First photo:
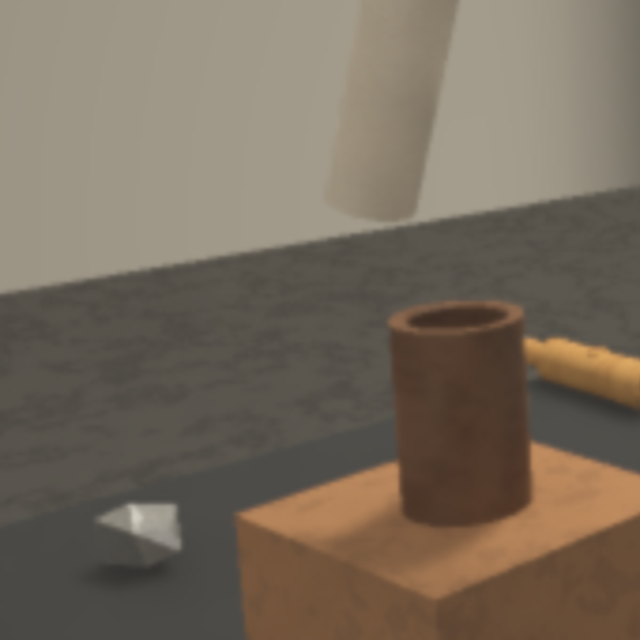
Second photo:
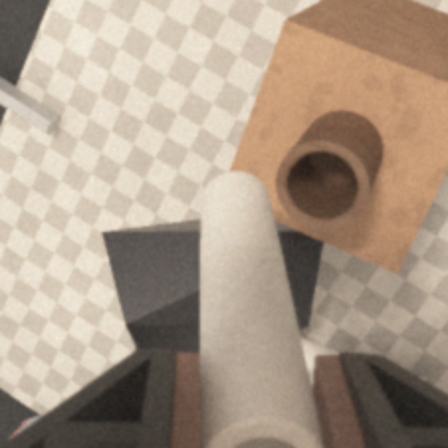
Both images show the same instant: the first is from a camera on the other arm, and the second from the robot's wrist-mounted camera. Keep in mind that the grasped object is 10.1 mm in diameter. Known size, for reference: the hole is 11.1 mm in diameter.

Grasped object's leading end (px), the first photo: (370, 203)
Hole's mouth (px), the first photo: (456, 316)
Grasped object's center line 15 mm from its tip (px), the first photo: (394, 78)
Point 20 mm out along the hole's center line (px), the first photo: (446, 139)
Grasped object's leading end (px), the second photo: (235, 204)
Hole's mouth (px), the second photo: (321, 186)
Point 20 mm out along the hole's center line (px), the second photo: (296, 231)
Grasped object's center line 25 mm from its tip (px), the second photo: (243, 281)
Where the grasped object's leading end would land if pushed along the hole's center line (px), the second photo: (255, 179)
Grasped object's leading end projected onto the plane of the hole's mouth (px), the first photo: (377, 309)
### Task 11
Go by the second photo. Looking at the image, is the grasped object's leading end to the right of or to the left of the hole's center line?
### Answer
Left
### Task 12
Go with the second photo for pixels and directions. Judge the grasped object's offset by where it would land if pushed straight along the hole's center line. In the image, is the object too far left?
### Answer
Yes
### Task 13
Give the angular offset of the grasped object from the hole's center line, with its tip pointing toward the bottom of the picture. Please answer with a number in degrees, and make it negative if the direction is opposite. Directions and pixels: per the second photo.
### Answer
-1
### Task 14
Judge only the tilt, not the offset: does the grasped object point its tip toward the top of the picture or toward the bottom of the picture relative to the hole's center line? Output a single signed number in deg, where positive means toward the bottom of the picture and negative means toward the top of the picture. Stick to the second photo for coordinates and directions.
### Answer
-1
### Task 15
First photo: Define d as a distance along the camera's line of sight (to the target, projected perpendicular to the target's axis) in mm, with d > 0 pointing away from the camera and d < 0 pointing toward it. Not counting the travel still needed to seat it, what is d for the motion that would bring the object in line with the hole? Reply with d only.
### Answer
-6
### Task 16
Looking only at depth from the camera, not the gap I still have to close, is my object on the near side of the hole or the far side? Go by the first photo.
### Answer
It's on the far side.
